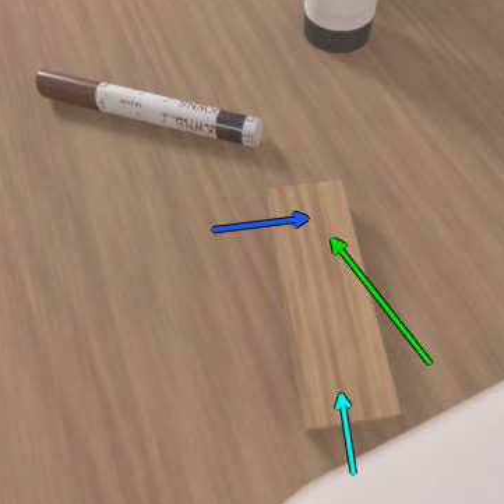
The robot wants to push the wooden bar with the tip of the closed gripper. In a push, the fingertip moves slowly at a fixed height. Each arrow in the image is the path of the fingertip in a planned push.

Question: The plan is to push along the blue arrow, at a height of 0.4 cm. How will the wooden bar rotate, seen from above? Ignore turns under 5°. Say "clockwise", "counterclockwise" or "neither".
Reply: clockwise
